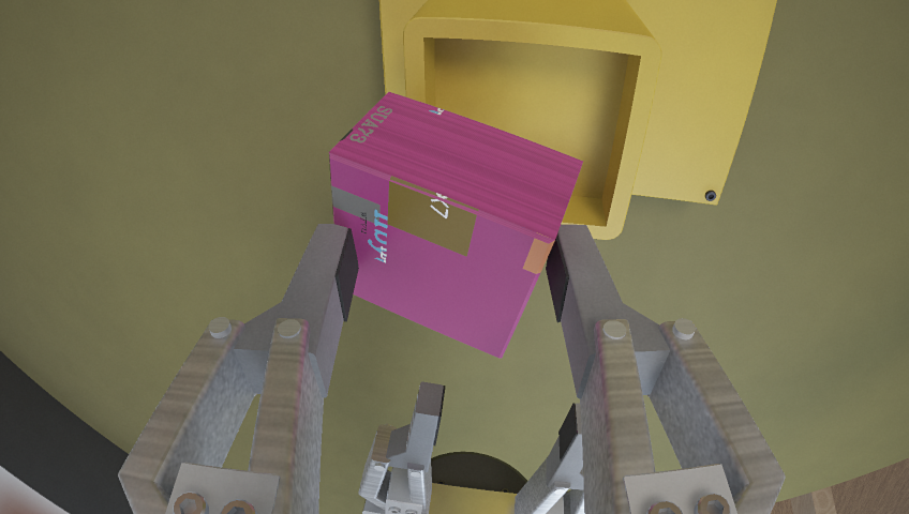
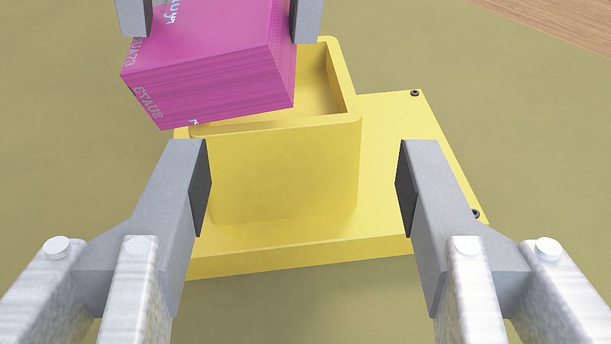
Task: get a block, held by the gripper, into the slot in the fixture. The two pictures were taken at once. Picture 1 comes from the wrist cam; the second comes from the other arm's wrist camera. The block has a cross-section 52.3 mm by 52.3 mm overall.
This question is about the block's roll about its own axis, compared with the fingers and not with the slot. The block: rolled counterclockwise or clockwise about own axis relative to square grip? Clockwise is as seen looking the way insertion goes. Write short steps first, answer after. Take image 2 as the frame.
Across its leading end, its midline runs from (176, 84) to (294, 60)
Square in the fingers, that would run from (175, 90) to (294, 55)
So it's rolled about 8° clockwise
Answer: Clockwise
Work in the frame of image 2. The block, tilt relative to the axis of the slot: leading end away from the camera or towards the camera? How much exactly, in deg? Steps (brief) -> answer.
Leading end at (233, 73)
20 mm back along its center line: (213, 32)
If it were straight, that would be at (226, 26)
The difference has a component of 2.7 px towards the camera
At about 1.29 px/mm, that's 2.7 / 1.29 = 2.1 mm
Its rear end leans asin(2.1 / 20) = 6° that way, so its leading end points away from the camera
Answer: Away, 6°
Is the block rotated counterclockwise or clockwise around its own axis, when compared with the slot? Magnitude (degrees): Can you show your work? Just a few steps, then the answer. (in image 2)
Across its leading end, its midline runs from (176, 84) to (294, 60)
Matched to the slot, that would run from (175, 91) to (294, 53)
So it's rolled about 10° clockwise
Answer: Clockwise, 10°
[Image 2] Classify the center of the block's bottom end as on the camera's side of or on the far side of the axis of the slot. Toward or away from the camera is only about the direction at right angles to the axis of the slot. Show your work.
Image 2: leading end at (233, 73), slot at (270, 79)
Image 1: leading end at (468, 195), slot at (525, 138)
Let g be the gap along the axis, d the offset away from image 2's camera, and s the offset to the right in image 2
s ≈ -15.0 mm
In image 2 it looks 3.8 mm out along the axis: 0.84 g + 0.54 d + 0.02 s = 3.8
In image 1 it looks 16.9 mm out along the axis: 0.47 g - 0.88 d + 0.01 s = 16.9
Solving: g = 12.9 mm, d = -12.5 mm
Answer: Camera's side
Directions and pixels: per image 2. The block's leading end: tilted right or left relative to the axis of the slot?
Right
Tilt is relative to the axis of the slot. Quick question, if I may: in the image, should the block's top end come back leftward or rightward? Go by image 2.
It should come back 15° rightward.
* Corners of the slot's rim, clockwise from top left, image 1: (423, 37), (641, 55), (606, 226), (429, 210)
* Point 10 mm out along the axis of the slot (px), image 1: (524, 155)
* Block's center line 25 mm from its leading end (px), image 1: (432, 256)
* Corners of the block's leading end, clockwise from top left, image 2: (187, 45), (297, 21), (291, 107), (164, 130)
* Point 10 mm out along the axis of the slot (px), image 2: (269, 59)
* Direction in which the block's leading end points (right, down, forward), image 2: [0.26, 0.59, 0.76]
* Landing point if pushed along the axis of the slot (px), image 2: (237, 99)
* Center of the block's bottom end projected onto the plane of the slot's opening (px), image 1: (473, 171)
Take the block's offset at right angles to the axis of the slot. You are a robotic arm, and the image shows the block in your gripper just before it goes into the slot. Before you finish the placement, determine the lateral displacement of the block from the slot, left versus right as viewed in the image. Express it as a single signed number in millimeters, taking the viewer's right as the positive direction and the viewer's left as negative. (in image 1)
-13.8 mm
